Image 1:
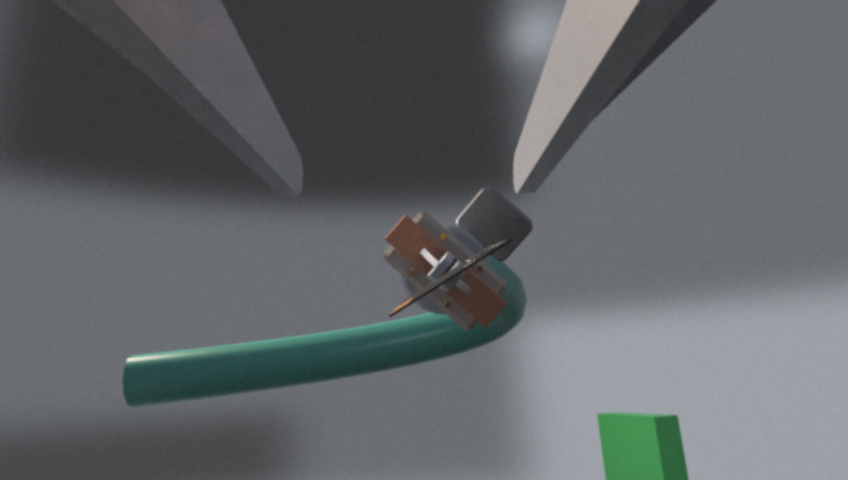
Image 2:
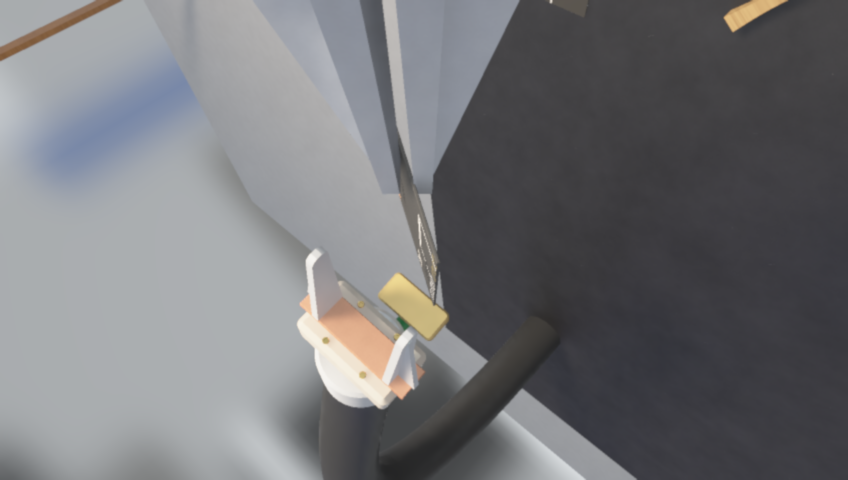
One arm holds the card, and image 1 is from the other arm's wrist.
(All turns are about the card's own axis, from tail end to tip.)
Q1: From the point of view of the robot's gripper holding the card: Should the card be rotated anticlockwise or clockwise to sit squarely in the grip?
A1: clockwise
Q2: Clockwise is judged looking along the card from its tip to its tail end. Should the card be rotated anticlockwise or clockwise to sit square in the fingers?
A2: anticlockwise
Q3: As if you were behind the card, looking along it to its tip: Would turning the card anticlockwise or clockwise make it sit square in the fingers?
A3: clockwise
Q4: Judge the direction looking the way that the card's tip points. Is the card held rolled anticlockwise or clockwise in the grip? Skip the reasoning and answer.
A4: anticlockwise
